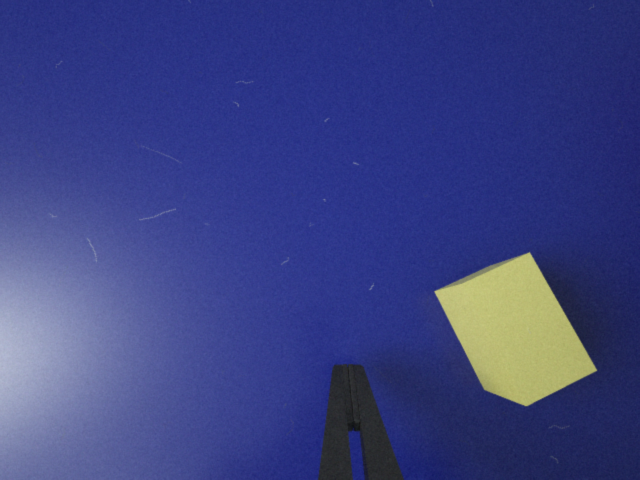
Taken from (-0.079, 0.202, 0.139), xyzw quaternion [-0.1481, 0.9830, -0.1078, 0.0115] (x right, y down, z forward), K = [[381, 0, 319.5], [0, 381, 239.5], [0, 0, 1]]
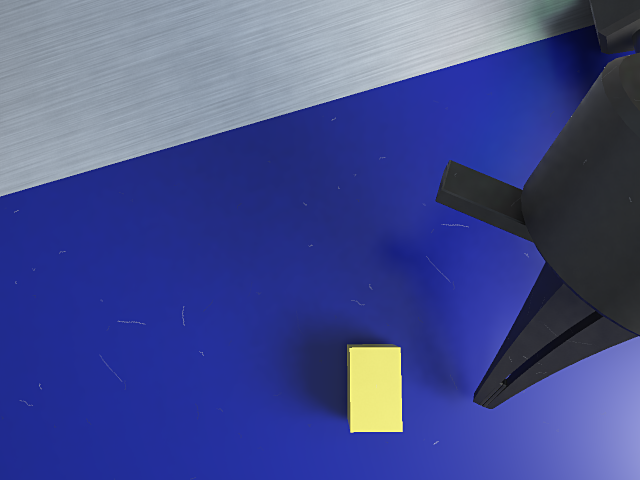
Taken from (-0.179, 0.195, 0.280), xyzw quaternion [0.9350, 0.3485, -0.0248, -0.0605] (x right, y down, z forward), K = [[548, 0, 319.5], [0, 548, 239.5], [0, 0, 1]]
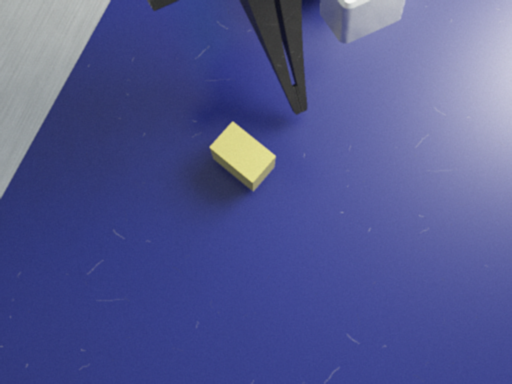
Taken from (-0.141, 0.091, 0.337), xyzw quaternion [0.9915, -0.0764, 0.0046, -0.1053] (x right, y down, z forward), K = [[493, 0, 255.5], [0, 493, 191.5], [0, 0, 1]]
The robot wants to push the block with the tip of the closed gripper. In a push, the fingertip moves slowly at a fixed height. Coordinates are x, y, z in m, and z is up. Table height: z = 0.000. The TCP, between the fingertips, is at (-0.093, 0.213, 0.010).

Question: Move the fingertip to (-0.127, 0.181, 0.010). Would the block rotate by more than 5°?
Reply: Yes
